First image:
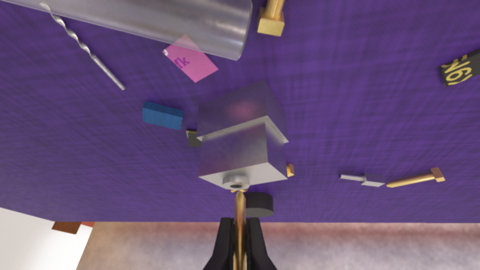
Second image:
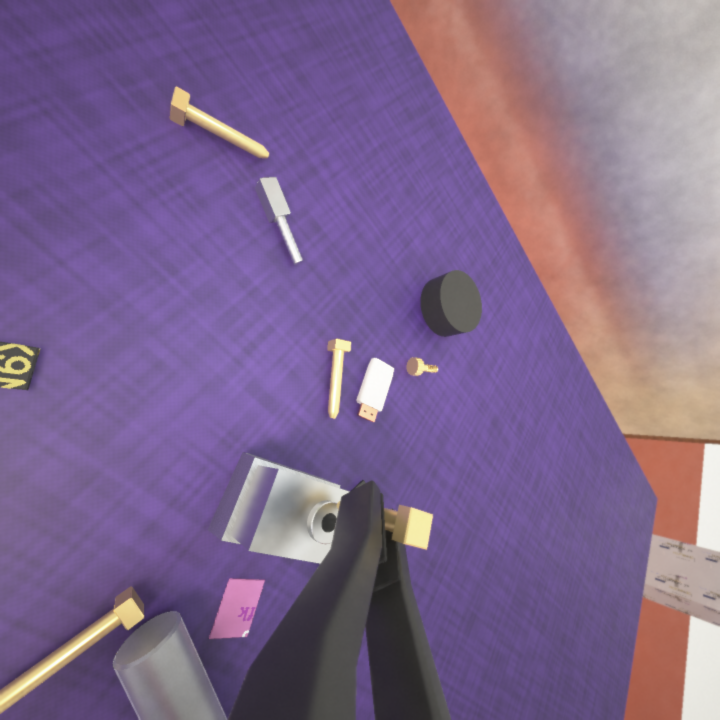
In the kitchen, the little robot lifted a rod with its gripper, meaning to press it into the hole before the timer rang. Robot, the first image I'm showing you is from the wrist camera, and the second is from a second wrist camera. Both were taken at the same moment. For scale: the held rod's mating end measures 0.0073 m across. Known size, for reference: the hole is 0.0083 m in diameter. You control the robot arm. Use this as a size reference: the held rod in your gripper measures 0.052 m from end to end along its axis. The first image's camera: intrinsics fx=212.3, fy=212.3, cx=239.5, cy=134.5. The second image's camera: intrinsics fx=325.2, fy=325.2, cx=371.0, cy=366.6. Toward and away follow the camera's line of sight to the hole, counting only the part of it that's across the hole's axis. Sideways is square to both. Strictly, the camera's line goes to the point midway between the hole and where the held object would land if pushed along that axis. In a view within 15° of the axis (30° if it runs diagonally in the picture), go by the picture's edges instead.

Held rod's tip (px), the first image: (240, 191)
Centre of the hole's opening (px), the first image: (236, 186)
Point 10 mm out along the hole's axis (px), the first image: (235, 202)
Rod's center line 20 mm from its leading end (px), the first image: (240, 223)
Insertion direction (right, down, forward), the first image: [0.00, -0.87, 0.50]
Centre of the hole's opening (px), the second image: (329, 522)
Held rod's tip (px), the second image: (339, 504)
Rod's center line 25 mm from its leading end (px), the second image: (372, 514)
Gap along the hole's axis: 1 mm
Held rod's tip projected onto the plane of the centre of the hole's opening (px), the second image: (338, 504)
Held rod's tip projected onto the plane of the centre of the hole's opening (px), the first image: (240, 189)
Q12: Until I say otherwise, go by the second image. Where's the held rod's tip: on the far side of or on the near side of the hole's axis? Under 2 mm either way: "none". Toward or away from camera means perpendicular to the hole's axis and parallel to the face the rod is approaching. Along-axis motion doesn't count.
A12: none
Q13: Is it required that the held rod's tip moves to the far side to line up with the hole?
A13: No
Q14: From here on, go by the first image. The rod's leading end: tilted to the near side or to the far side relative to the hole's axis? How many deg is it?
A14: 0°
